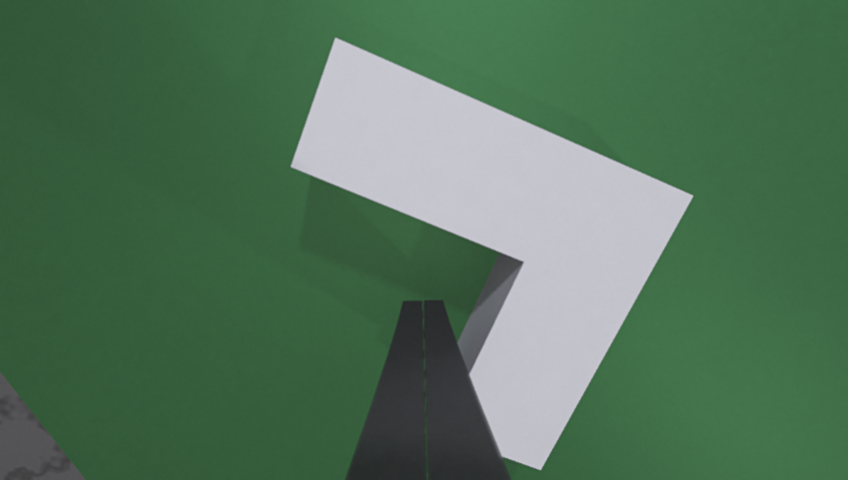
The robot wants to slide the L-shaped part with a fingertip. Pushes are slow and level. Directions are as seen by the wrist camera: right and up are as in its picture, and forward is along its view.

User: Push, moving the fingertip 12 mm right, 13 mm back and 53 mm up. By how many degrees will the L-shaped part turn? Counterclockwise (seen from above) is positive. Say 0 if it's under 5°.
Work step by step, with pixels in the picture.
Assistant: The push goes from (423, 330) to (475, 110).
In the picture, it goes mostly up.
The center of mass is at (501, 244).
The push's line passes left of the center of mass.
Pushing up, left of the center of mass, turns it clockwise.
Answer: -30
